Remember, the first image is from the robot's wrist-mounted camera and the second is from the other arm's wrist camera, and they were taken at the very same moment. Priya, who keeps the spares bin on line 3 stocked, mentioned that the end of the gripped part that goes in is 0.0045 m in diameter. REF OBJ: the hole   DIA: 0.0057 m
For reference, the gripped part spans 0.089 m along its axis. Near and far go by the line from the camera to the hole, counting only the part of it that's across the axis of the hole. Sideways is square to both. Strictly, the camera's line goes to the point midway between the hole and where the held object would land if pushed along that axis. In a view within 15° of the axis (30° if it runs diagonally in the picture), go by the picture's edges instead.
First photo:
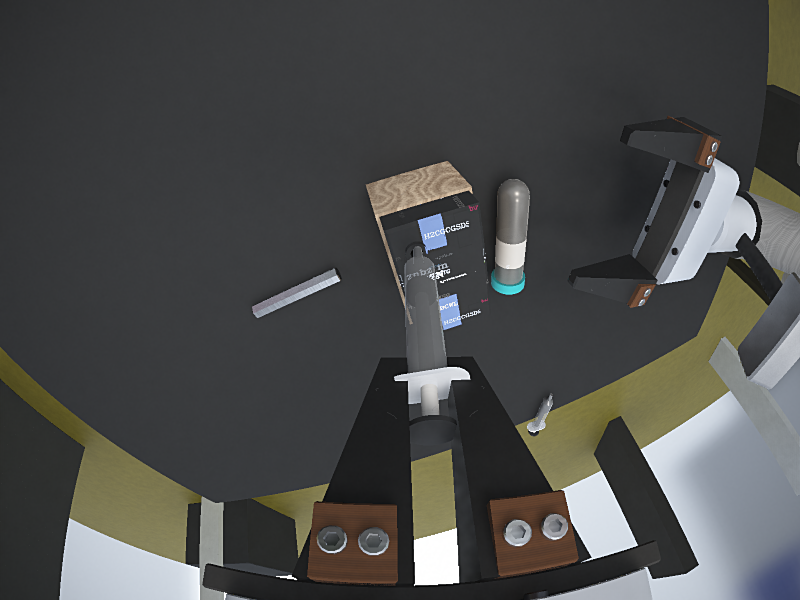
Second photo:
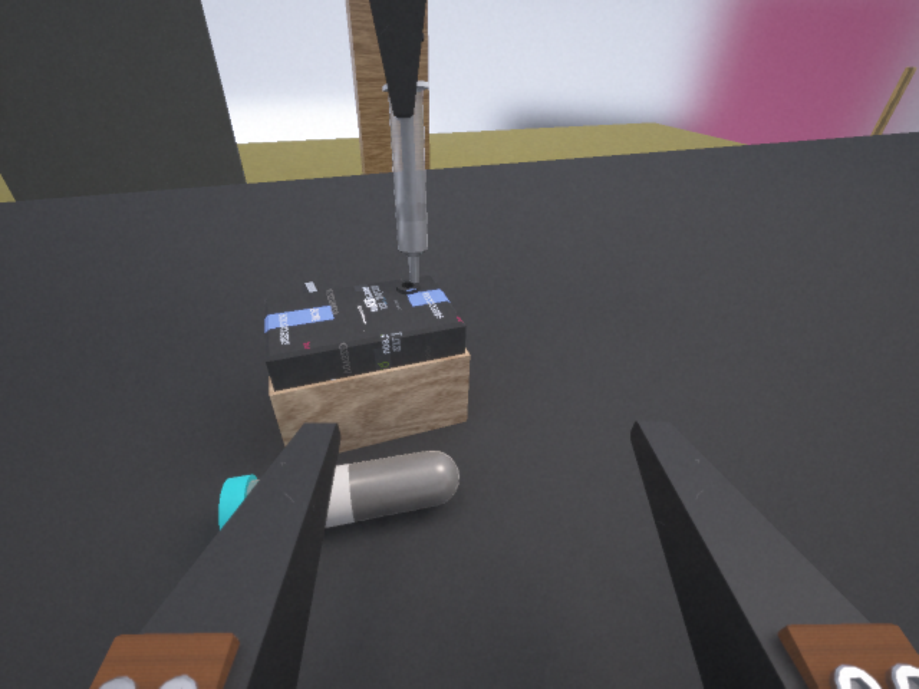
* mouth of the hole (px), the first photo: [416, 253]
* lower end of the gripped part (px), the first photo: [417, 249]
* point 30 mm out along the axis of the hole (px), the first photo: [434, 295]
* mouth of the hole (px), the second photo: [408, 285]
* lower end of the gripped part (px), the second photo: [414, 281]
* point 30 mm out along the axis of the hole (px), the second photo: [404, 216]
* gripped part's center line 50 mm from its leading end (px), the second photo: [408, 155]
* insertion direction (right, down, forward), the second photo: [-0.03, 0.81, 0.58]
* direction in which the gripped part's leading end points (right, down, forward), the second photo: [0.00, 0.91, 0.42]
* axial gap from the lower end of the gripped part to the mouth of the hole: 1 mm
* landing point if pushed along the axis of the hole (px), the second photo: [414, 284]
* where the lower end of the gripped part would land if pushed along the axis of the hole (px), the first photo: [416, 247]

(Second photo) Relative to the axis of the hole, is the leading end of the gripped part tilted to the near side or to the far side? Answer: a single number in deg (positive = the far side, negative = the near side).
-11

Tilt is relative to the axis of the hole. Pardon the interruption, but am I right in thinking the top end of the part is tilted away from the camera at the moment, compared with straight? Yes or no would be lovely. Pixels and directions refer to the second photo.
Yes

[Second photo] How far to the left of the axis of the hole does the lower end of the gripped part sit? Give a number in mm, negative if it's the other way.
-3

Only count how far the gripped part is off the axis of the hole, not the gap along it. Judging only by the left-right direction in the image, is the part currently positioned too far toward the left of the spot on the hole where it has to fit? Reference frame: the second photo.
No

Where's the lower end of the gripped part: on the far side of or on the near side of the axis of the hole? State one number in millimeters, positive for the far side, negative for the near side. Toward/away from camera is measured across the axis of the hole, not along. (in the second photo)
0

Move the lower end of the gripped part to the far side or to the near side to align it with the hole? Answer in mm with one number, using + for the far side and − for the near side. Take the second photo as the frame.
0

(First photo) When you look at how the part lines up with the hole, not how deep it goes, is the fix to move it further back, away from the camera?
Yes

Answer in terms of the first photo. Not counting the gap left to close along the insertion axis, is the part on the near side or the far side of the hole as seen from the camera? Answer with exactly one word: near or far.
near
